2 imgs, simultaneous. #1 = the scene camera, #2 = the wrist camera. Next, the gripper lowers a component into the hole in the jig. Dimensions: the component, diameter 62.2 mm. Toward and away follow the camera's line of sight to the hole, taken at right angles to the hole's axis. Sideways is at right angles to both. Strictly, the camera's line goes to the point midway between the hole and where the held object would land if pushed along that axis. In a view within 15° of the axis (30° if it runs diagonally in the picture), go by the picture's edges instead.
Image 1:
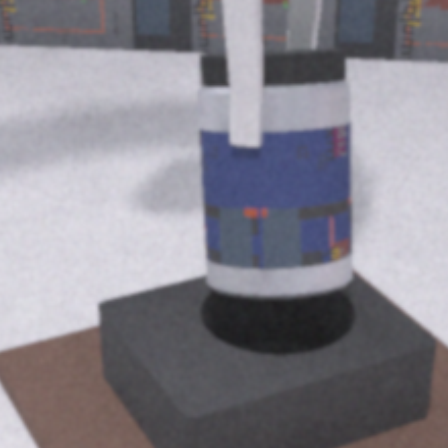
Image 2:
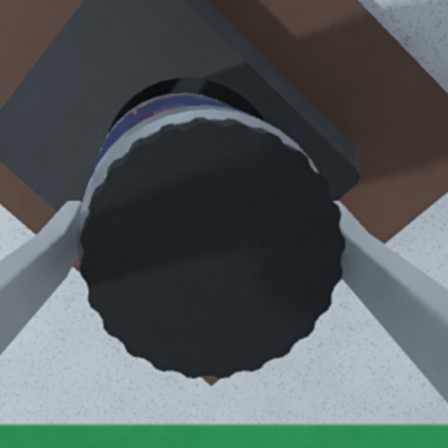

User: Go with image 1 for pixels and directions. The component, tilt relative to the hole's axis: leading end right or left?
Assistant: right

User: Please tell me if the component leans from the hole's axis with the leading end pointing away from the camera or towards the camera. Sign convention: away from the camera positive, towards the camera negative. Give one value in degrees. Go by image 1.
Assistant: -17

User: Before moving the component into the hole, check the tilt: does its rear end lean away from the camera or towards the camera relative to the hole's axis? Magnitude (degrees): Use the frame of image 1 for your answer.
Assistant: away, 17 degrees
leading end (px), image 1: (279, 282)
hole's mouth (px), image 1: (277, 311)
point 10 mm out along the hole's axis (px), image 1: (278, 291)
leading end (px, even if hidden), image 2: (182, 180)
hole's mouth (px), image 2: (189, 167)
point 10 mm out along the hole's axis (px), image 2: (185, 175)
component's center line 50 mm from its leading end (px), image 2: (195, 211)
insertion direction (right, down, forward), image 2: [0.16, -0.38, 0.91]
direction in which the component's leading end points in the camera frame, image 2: [-0.11, -0.25, 0.96]
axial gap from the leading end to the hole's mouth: 15 mm
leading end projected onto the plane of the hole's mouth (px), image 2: (189, 168)
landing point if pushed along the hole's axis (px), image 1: (278, 311)

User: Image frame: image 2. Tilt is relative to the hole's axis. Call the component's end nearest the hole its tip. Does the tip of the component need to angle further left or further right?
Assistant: Further right

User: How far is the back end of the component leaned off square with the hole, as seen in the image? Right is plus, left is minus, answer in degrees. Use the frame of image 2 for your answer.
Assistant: 9°
